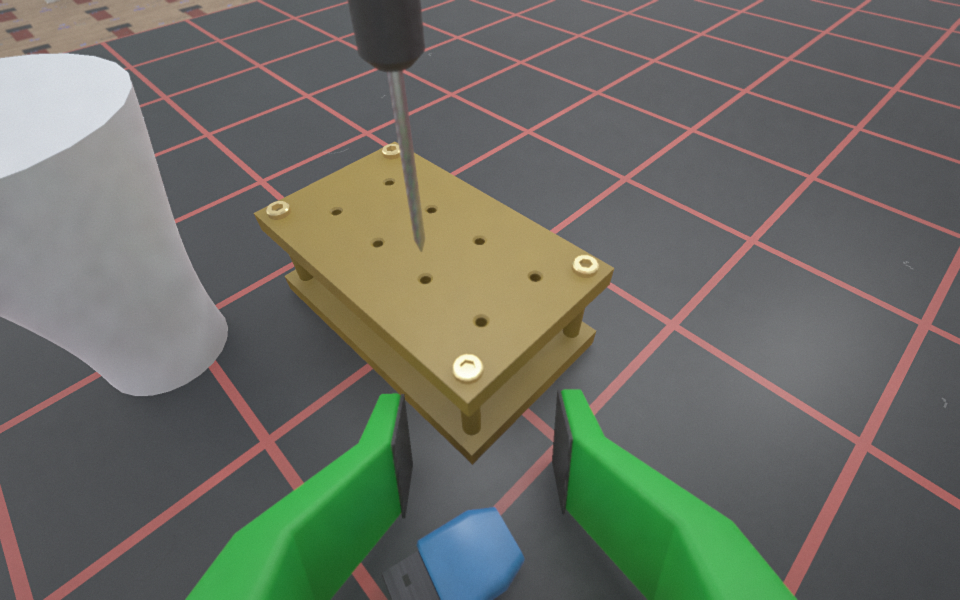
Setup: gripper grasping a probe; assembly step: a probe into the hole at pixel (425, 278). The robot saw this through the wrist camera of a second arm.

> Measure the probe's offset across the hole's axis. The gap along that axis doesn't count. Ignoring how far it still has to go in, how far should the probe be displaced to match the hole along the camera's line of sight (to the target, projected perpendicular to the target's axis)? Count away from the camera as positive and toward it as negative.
+9.4 mm
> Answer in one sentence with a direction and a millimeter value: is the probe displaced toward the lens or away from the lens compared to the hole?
It is displaced 9.4 mm toward the lens.
